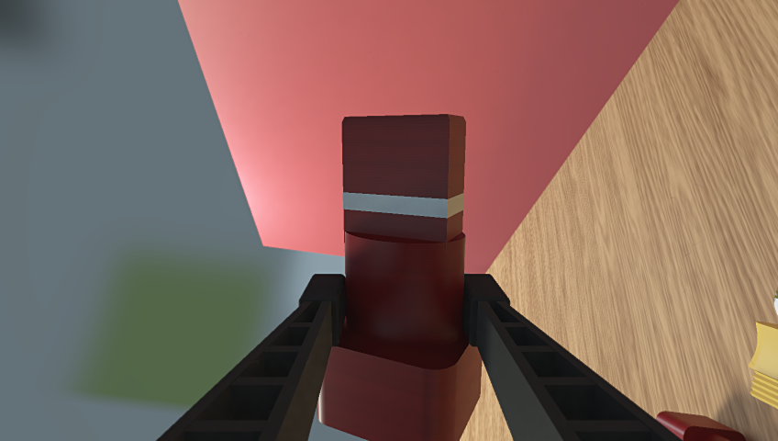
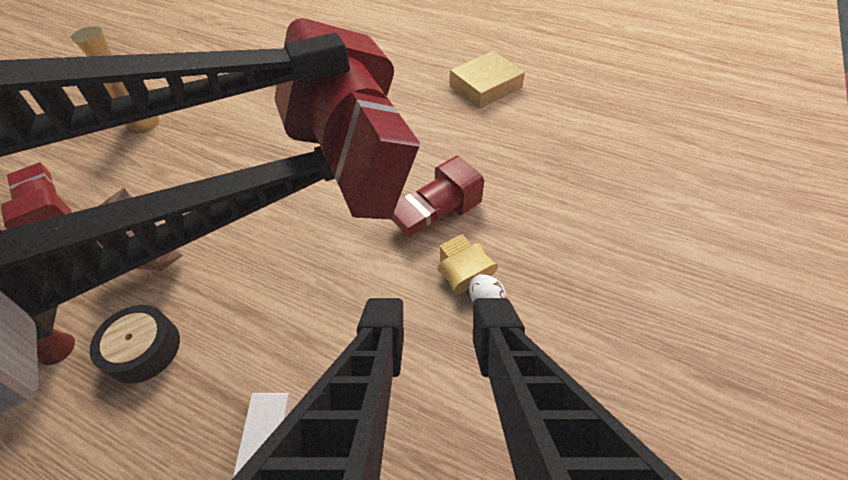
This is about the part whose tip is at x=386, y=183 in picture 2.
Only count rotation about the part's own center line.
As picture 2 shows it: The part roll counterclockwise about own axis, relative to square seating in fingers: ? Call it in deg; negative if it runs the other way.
-26

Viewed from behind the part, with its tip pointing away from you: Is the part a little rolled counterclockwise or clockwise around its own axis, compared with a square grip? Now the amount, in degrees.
Counterclockwise, 26 degrees

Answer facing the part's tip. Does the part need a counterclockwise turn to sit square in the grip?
Yes
